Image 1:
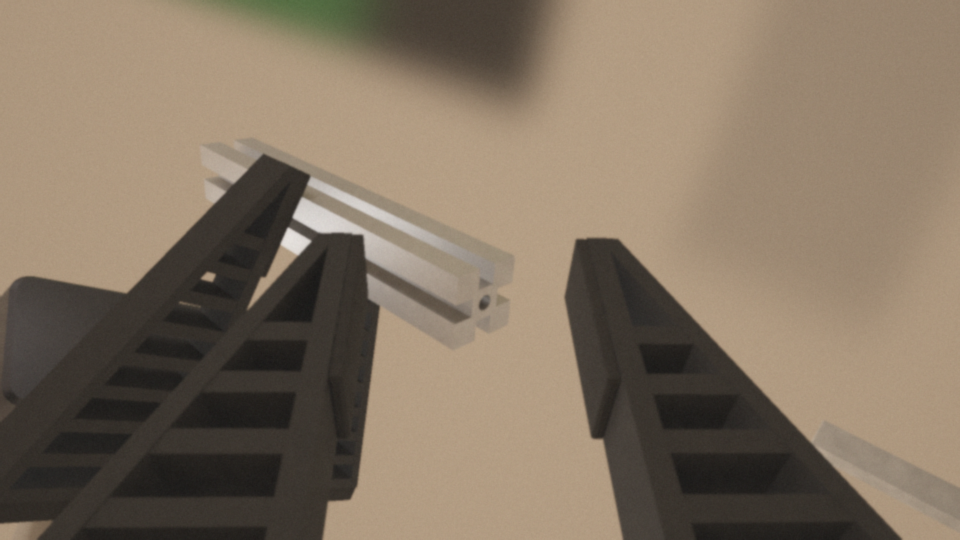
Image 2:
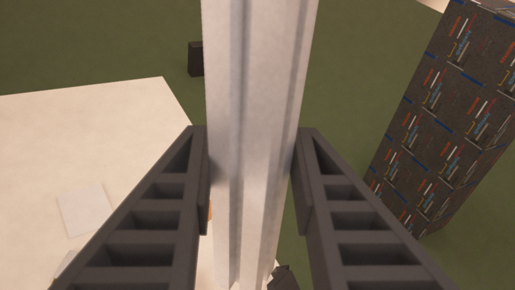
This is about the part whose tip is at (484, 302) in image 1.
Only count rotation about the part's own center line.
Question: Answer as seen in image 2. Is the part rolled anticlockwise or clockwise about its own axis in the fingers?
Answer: clockwise
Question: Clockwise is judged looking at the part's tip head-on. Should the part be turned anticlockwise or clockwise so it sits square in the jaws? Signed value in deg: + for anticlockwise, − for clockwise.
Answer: -30.4
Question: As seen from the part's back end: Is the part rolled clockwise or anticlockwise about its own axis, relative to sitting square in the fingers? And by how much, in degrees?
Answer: 30.4° clockwise
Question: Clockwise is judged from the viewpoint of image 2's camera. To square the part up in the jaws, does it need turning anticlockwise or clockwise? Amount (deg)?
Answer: 30.4° anticlockwise
